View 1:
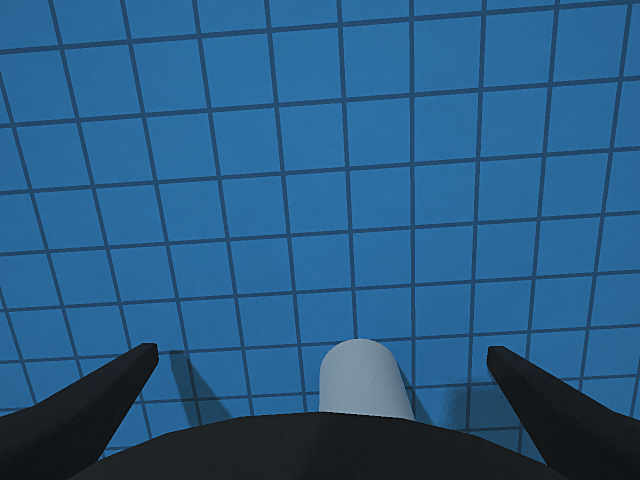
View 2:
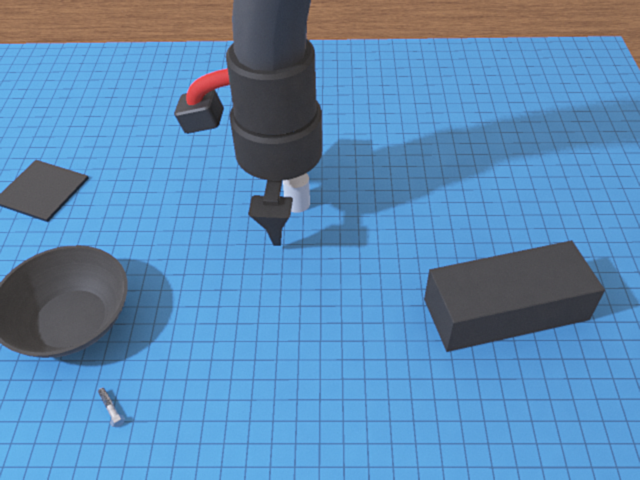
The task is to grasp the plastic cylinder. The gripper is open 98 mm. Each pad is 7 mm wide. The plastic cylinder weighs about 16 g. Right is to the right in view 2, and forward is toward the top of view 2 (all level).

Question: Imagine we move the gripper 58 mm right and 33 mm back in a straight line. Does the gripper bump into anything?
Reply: No
